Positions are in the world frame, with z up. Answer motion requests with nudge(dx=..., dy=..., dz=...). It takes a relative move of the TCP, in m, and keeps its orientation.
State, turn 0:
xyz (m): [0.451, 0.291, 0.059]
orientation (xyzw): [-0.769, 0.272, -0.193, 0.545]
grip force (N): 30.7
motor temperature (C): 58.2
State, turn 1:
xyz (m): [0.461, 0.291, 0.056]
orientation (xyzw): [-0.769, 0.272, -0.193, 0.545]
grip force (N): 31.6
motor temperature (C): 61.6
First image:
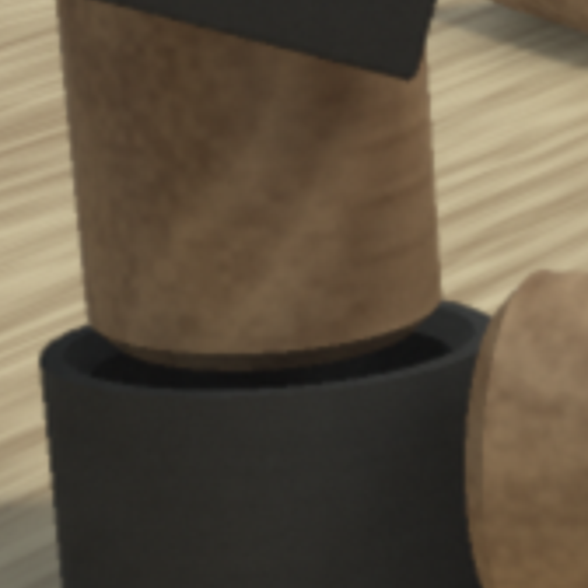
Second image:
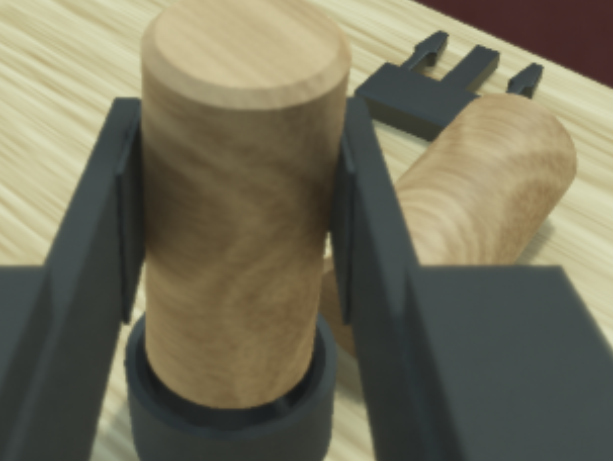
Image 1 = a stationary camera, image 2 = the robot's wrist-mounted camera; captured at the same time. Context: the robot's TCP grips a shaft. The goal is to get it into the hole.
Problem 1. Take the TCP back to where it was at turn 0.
nudge(dx=-0.010, dy=0.000, dz=0.003)
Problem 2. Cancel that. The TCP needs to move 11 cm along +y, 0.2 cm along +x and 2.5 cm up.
nudge(dx=0.002, dy=0.110, dz=0.025)
